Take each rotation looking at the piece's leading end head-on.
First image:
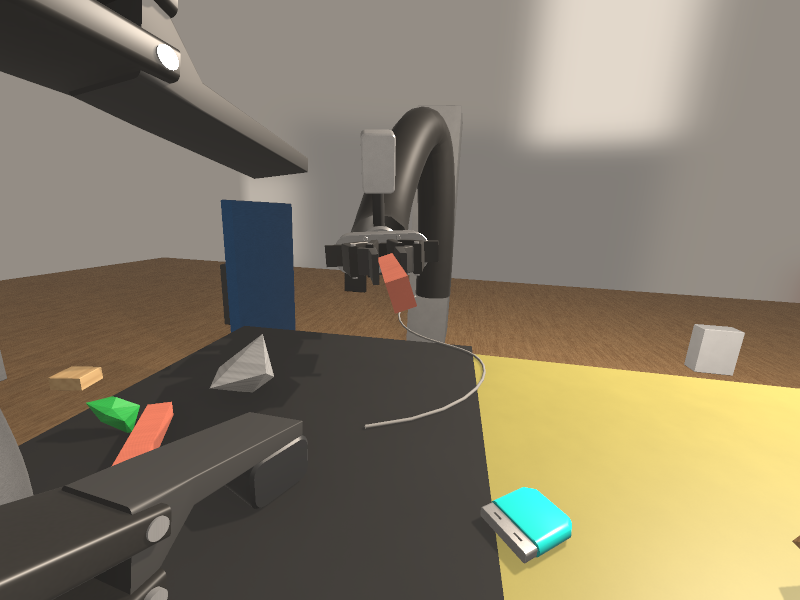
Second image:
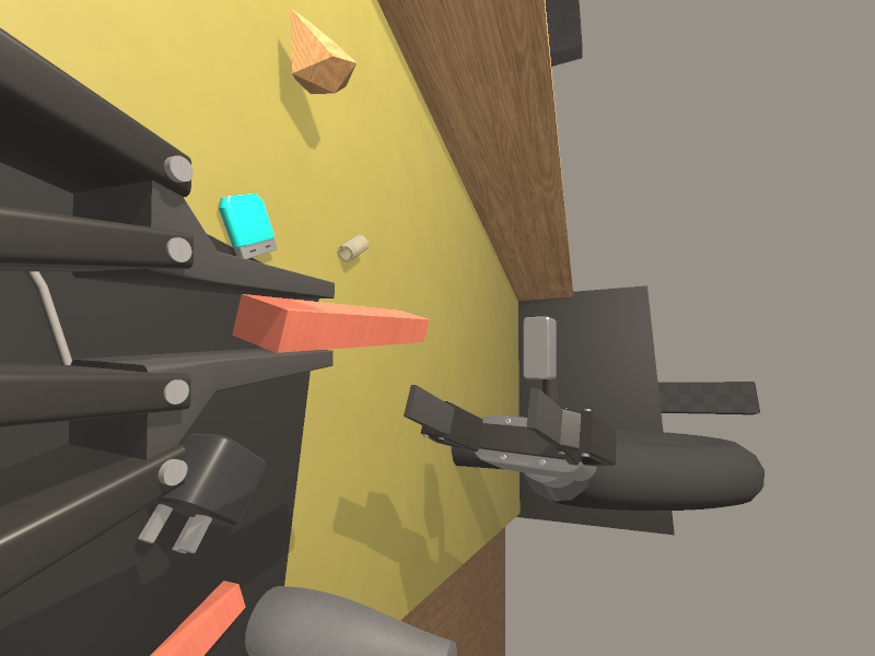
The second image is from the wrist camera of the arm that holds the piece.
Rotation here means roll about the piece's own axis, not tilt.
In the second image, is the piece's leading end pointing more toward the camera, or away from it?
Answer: away

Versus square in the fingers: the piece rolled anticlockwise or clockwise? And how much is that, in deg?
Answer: 15 degrees anticlockwise

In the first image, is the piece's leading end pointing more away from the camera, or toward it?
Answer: toward
